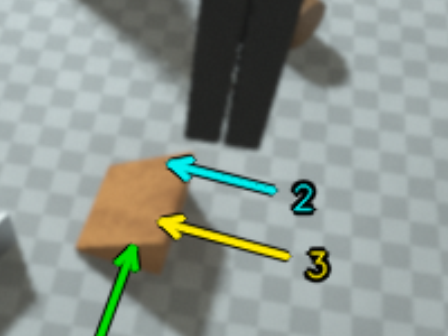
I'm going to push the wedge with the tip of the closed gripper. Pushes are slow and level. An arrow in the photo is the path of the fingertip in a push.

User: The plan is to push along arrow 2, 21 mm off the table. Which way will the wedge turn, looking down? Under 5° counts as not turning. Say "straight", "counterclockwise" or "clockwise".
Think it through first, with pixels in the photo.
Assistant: The push goes from (272, 190) to (171, 164).
In the photo, it goes mostly left.
The center of mass is at (145, 211). Projected to the push's height, it's at (145, 196).
The push's line passes above the center of mass.
Pushing left, above the center of mass, turns it counterclockwise.
Answer: counterclockwise
